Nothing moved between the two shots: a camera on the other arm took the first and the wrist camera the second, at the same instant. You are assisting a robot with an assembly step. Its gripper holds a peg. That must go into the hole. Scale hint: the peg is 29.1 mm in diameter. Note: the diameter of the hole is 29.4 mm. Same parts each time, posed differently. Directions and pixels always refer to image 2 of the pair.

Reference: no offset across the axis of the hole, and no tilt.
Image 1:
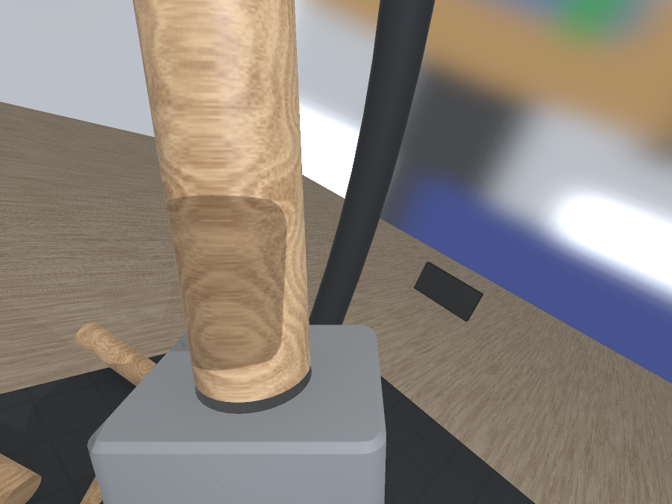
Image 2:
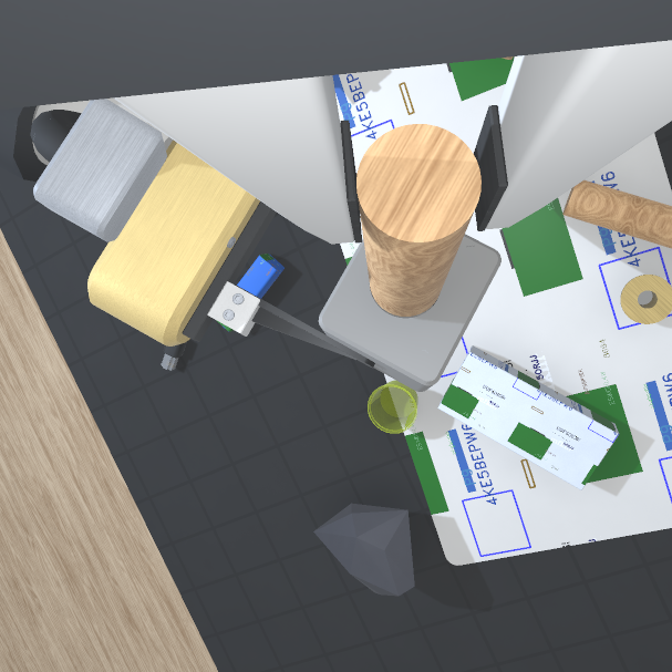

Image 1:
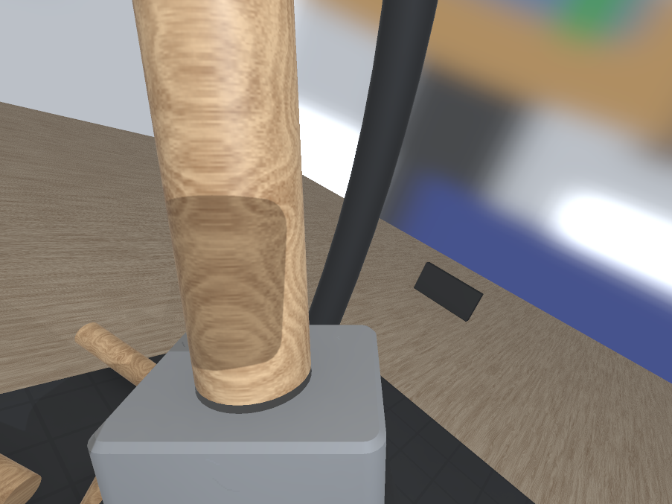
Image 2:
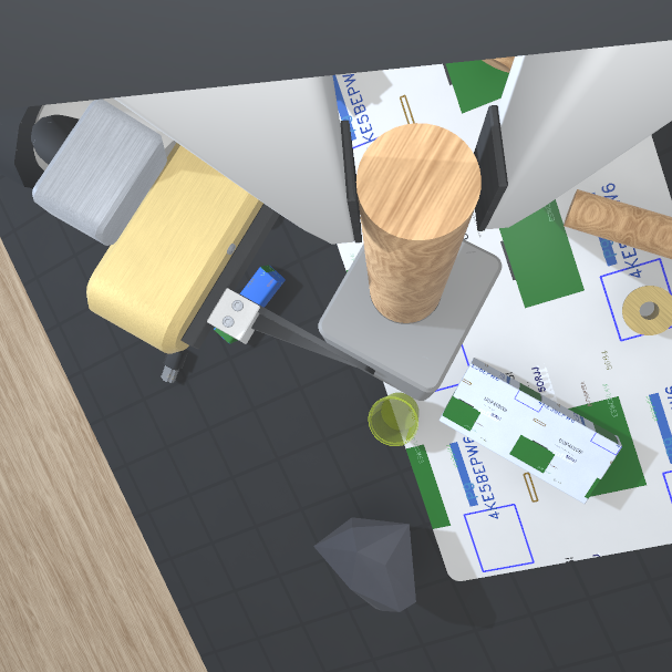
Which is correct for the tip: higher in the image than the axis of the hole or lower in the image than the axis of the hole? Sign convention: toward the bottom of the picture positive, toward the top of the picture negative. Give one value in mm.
0
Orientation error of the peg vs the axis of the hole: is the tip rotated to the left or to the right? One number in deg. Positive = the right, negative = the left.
0
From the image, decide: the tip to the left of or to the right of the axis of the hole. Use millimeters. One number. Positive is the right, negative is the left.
0

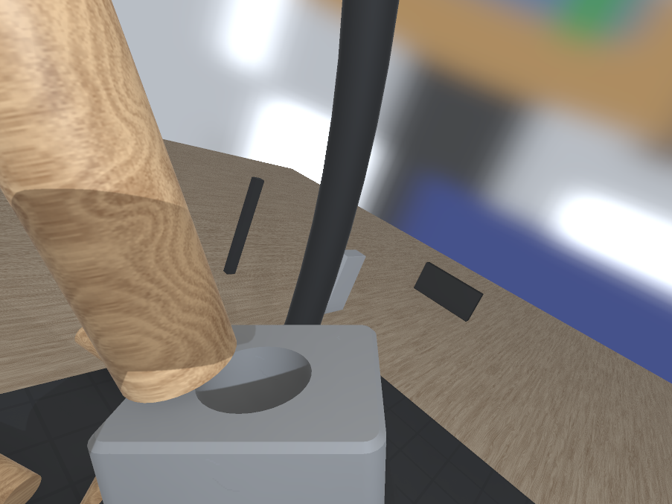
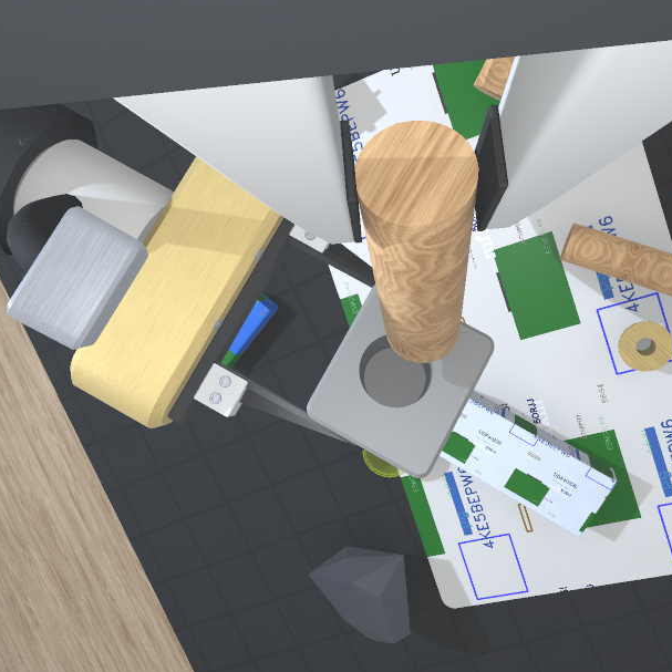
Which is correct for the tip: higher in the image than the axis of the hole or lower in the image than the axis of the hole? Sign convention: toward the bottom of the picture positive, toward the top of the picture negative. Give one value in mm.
-17
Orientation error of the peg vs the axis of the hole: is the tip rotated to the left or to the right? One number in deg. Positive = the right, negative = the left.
+4
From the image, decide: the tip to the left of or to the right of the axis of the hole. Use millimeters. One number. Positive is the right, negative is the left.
+10

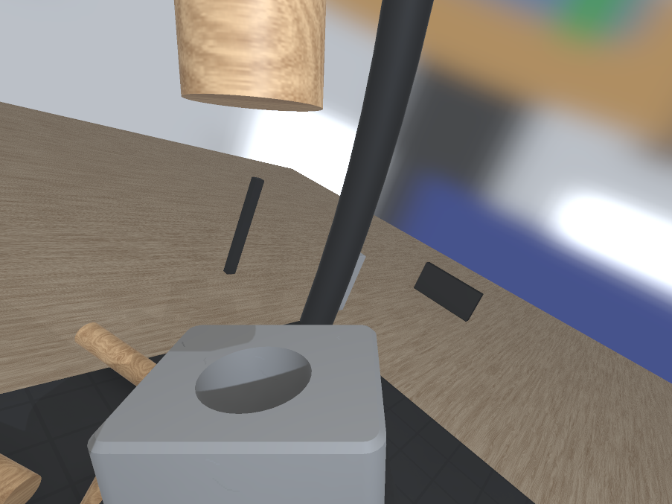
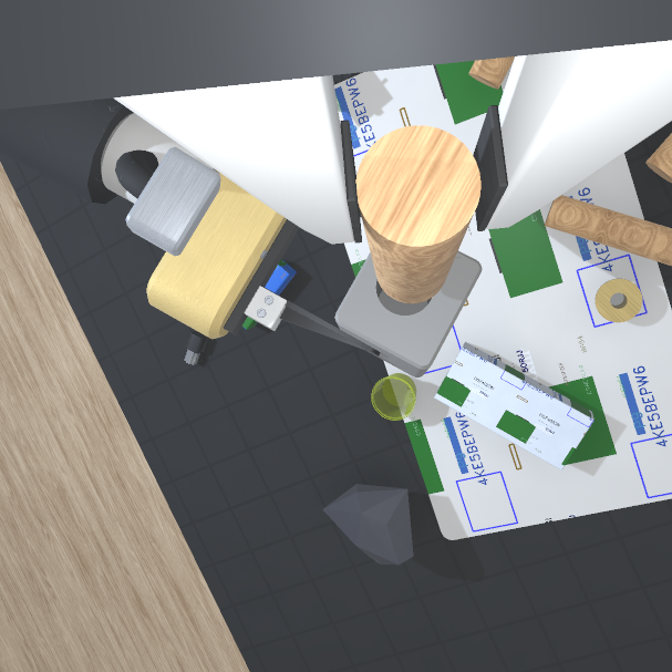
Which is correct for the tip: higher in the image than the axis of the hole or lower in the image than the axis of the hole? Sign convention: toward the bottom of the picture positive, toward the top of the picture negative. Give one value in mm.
+6
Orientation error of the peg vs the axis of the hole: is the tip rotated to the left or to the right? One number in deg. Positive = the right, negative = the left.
+1
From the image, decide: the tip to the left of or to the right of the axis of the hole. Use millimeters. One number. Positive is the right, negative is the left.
+1
